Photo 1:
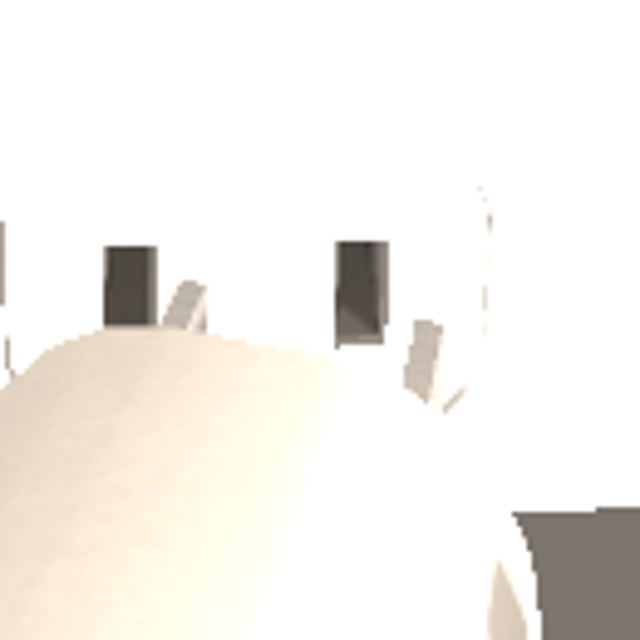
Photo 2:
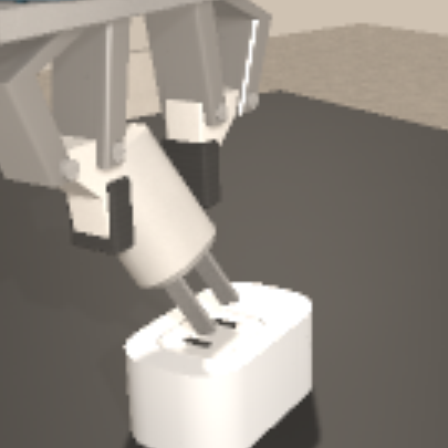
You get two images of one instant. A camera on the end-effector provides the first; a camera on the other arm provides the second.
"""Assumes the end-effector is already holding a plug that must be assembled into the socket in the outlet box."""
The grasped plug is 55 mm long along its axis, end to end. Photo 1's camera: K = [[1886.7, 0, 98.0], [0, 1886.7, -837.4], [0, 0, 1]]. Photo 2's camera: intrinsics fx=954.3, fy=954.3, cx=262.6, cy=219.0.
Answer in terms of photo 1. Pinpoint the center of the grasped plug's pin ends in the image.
(309, 360)

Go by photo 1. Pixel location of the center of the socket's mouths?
(245, 297)

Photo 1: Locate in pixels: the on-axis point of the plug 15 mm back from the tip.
(258, 514)

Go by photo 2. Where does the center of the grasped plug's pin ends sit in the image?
(220, 317)

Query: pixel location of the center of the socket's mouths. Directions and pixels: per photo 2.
(211, 332)

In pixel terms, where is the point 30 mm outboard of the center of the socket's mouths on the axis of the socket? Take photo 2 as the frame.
(207, 224)

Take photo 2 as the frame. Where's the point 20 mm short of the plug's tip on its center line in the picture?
(178, 257)

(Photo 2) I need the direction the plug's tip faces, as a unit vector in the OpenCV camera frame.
[0.53, 0.80, 0.28]

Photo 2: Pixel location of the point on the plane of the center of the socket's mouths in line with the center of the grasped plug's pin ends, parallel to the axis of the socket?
(221, 328)

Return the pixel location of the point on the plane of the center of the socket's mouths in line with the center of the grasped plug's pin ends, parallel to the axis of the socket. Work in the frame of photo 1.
(303, 307)

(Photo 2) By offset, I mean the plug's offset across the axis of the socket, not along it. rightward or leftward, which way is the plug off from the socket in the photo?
rightward

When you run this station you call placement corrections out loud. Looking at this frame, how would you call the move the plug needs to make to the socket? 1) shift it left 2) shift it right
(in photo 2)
1

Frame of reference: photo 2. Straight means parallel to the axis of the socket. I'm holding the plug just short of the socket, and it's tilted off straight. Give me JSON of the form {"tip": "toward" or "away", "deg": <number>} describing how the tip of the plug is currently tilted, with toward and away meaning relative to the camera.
{"tip": "toward", "deg": 3}

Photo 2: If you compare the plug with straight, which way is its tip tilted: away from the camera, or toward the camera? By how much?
Toward the camera, 3 degrees

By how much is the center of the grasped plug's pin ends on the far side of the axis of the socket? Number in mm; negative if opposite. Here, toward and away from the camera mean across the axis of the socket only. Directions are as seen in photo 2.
2.1

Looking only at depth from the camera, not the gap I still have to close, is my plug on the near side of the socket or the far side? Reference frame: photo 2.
It's on the far side.

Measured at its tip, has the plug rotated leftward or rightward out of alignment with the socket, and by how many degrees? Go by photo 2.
Rightward, 31°

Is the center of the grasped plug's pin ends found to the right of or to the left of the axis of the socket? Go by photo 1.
right

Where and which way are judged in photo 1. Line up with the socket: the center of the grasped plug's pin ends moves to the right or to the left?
left

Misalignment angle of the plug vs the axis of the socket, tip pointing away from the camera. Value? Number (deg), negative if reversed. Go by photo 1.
28
